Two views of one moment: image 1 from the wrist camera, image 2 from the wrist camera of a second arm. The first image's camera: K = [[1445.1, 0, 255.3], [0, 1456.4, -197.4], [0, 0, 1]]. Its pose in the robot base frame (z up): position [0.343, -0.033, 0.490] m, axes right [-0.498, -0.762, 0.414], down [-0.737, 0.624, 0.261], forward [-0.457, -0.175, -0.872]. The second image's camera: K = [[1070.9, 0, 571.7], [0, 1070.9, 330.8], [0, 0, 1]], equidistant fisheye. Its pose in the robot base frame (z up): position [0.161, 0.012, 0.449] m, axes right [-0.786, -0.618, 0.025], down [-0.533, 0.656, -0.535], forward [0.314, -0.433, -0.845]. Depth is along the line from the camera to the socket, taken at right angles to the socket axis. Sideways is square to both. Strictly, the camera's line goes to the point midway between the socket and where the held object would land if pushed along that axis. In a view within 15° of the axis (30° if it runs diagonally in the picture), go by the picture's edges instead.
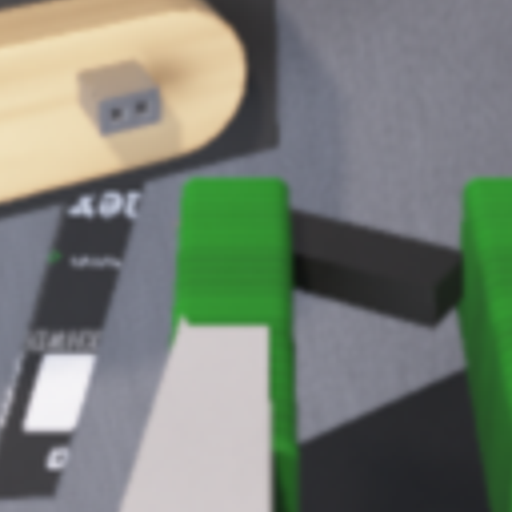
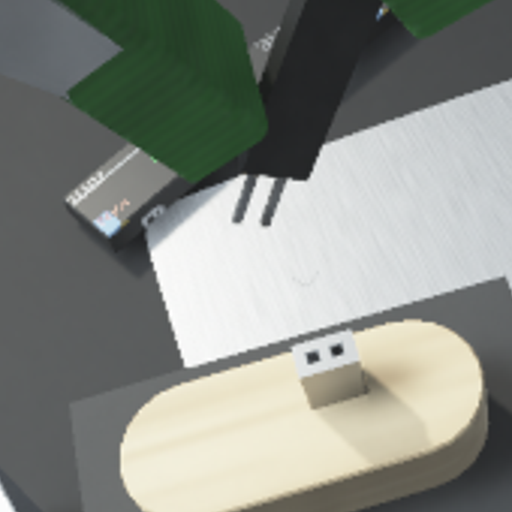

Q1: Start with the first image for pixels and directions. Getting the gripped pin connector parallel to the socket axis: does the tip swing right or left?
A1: Right

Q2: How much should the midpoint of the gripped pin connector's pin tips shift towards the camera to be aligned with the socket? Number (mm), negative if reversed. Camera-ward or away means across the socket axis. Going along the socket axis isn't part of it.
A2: -3.3

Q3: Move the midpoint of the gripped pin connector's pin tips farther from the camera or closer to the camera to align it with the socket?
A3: Farther
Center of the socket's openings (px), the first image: (130, 111)
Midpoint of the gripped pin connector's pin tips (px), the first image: (183, 219)
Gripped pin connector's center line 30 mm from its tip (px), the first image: (407, 278)
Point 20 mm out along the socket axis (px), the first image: (185, 185)
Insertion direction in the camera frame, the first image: [-0.41, -0.26, 0.87]
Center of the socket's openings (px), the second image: (325, 353)
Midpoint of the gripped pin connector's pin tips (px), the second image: (250, 223)
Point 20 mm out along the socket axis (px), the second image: (298, 269)
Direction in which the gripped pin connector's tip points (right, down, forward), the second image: [-0.45, 0.70, 0.56]
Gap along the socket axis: 29.1 mm
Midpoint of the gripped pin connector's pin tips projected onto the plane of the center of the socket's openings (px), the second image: (296, 351)
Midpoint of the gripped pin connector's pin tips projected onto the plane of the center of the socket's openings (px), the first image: (102, 107)
